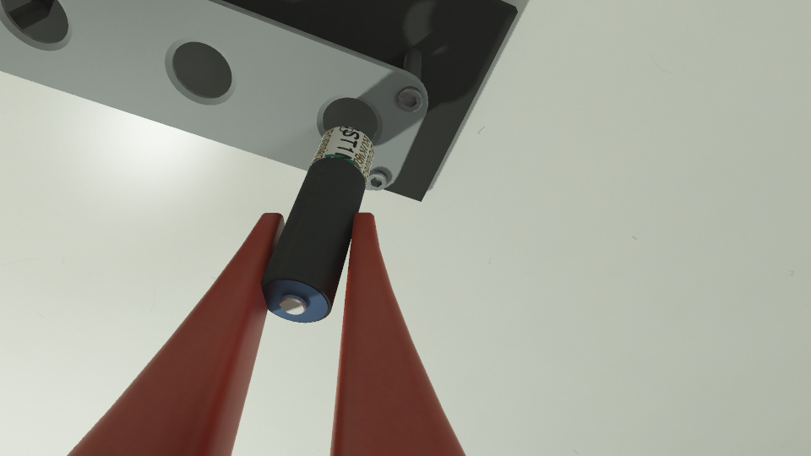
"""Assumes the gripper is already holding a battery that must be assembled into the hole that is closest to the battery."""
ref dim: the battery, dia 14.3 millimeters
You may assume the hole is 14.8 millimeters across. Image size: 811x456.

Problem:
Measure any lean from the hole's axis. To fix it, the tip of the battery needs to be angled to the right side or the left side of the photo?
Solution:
It needs to be angled to the left side.
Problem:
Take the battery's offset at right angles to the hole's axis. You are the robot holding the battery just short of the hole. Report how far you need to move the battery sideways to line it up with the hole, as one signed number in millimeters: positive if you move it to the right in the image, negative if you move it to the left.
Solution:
-1.0 mm
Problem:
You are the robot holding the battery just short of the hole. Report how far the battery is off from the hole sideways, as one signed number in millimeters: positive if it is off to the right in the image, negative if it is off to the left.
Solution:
+1.0 mm
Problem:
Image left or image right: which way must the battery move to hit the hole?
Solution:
Image left
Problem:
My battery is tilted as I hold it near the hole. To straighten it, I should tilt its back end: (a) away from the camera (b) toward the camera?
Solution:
b
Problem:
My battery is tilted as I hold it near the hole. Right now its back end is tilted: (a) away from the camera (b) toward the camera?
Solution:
a
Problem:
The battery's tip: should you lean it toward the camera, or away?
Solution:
away
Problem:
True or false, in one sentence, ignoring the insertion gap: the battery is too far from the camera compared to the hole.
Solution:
True, it is too far from the camera.
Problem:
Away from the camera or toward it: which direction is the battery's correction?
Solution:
Toward the camera.
